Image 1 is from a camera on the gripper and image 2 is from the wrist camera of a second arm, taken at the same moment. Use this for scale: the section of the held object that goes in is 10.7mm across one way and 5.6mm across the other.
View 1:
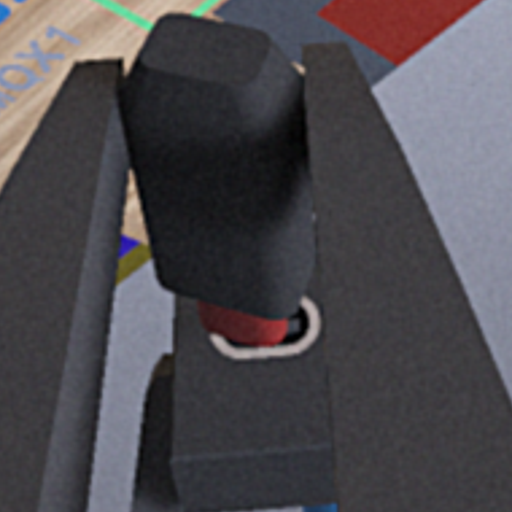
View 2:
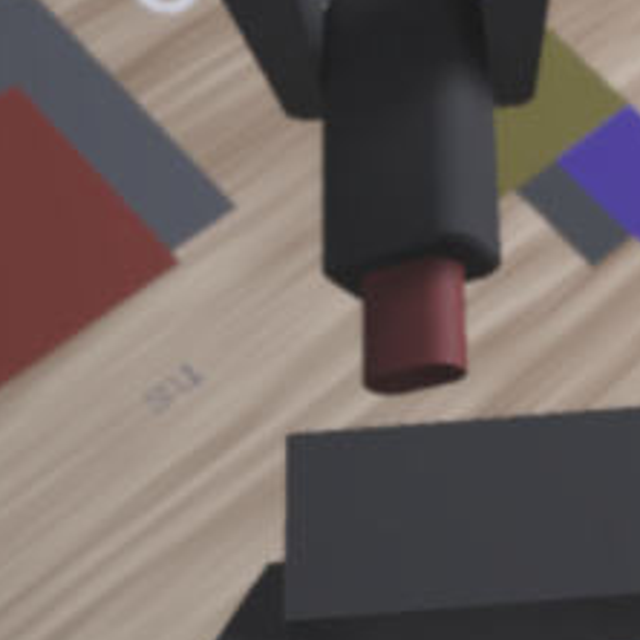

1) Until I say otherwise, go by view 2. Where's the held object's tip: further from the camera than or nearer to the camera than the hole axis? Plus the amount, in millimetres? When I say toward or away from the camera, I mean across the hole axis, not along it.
nearer, 3.7 mm
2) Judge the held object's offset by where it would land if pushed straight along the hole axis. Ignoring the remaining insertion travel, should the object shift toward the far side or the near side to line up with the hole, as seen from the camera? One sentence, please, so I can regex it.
It should shift toward the far side.
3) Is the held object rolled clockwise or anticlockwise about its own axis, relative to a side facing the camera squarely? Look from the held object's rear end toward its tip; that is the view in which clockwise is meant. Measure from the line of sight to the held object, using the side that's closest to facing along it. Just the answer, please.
clockwise
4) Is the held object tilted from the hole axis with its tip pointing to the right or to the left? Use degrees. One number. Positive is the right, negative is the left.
0
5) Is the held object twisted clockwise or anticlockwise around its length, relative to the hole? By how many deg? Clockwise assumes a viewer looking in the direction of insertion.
clockwise, 22 deg
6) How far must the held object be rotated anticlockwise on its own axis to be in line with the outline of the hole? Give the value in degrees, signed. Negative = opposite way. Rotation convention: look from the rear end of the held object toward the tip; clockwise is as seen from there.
22
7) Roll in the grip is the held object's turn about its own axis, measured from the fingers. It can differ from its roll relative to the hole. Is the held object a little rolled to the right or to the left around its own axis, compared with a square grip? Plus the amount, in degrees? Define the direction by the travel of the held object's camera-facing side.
left, 22 deg
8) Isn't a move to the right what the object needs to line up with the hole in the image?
Yes
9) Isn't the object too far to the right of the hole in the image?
No
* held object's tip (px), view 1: (243, 320)
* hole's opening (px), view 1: (265, 324)
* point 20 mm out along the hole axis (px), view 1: (254, 234)
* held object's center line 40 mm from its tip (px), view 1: (213, 107)
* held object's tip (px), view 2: (414, 381)
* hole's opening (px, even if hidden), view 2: (445, 476)
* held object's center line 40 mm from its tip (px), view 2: (406, 33)
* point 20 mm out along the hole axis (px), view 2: (438, 287)
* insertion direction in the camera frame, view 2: [0.07, 0.92, -0.38]
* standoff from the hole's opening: 8.4 mm
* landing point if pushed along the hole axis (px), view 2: (417, 465)
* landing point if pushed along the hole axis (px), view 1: (248, 356)
